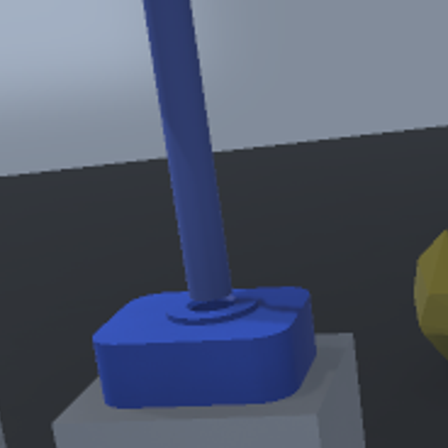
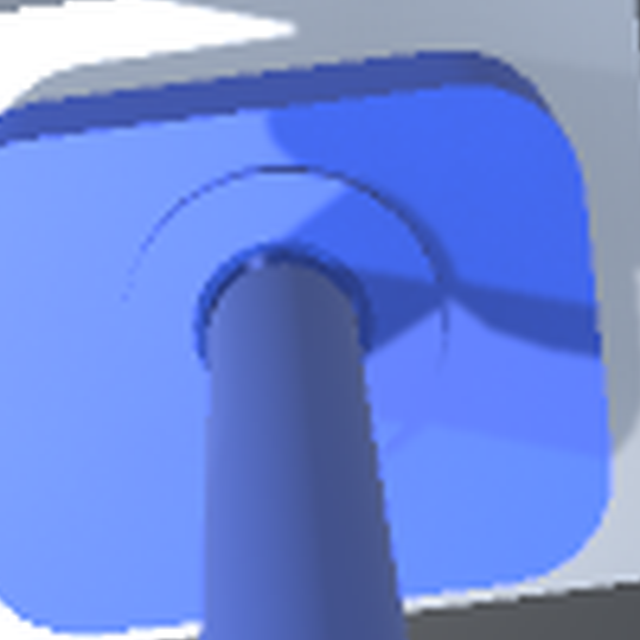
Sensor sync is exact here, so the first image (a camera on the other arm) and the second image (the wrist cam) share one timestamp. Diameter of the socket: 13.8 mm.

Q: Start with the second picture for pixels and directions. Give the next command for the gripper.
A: It's lined up and straight, so push it straight in.
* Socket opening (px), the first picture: [212, 303]
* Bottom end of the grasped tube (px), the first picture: [211, 294]
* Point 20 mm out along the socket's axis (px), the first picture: [203, 240]
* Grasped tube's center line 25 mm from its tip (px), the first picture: [199, 215]
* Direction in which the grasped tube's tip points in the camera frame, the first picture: [0.09, 0.95, 0.31]
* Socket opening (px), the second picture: [283, 328]
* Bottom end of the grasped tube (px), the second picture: [283, 336]
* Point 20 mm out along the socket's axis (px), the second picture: [288, 389]
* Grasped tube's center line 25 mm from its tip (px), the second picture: [288, 415]
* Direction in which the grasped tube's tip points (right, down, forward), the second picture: [0.01, -0.21, 0.98]
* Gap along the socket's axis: 2.9 mm
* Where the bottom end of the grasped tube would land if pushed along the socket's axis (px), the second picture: [282, 327]
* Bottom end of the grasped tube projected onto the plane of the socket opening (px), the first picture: [212, 303]
